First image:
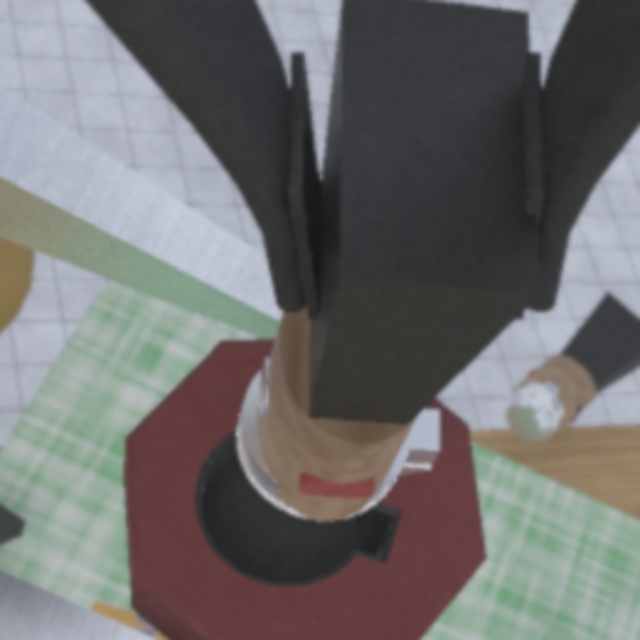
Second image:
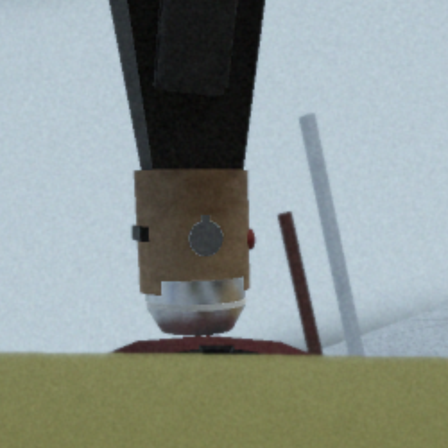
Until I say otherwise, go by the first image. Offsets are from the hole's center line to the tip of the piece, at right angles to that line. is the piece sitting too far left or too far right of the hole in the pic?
too far right
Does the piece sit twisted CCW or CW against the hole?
It sits twisted 16° CCW.
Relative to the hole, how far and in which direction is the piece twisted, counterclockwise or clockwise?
It's twisted 16° counterclockwise.
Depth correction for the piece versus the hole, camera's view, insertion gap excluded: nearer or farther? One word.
nearer
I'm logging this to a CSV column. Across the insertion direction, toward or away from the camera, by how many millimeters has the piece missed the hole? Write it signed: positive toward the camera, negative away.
-4.7
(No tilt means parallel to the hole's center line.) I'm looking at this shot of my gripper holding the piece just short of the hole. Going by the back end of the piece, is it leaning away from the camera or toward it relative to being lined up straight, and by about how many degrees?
Away from the camera, 2°
